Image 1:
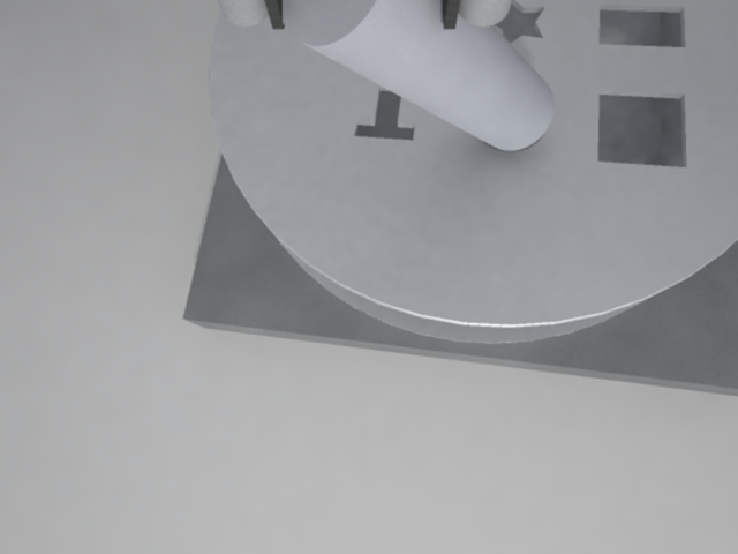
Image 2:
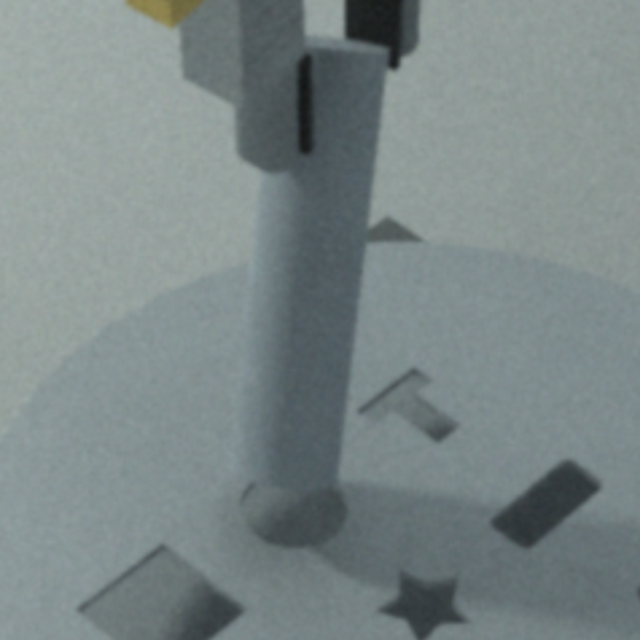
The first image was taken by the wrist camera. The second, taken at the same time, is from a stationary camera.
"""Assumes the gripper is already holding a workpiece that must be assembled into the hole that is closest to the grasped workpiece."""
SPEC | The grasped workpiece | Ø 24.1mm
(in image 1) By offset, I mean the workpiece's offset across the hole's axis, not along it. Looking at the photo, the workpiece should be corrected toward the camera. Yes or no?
No
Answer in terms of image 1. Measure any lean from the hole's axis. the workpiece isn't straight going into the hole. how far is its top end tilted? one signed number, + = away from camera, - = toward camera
-24°
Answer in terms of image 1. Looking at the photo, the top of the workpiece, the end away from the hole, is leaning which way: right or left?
left
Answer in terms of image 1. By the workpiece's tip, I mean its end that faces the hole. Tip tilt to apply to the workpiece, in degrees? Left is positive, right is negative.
+22°
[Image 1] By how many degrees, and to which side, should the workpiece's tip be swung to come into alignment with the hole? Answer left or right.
22 degrees, left
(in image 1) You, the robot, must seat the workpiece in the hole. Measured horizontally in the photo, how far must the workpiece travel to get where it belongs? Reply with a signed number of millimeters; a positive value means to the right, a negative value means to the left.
-1 mm
